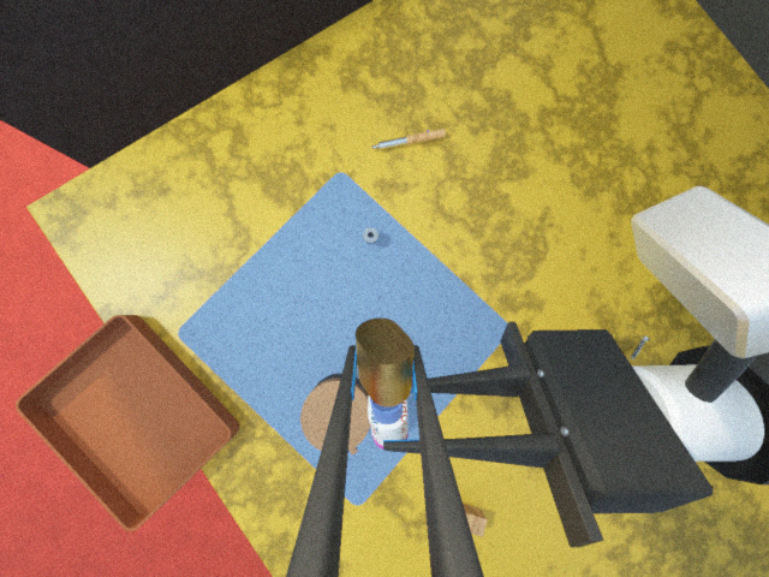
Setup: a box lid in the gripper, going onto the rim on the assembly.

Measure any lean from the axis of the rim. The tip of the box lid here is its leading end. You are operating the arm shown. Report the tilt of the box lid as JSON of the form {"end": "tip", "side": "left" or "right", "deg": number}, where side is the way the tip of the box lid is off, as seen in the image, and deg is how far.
{"end": "tip", "side": "left", "deg": 4}
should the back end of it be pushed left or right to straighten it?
left
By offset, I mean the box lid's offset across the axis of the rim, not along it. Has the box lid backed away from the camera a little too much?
No
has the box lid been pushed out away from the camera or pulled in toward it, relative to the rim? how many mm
pulled in toward the camera, 5.5 mm
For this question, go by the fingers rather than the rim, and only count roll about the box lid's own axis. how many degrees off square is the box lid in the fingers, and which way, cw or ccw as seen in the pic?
30° ccw
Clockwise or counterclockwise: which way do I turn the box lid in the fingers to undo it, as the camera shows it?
clockwise
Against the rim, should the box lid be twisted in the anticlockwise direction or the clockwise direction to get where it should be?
clockwise
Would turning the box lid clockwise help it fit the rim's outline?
Yes.
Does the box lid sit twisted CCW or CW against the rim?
It sits twisted 30° CCW.
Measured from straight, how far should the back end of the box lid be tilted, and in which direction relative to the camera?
9°, toward the camera
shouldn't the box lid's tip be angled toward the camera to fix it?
no
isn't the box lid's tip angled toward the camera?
yes
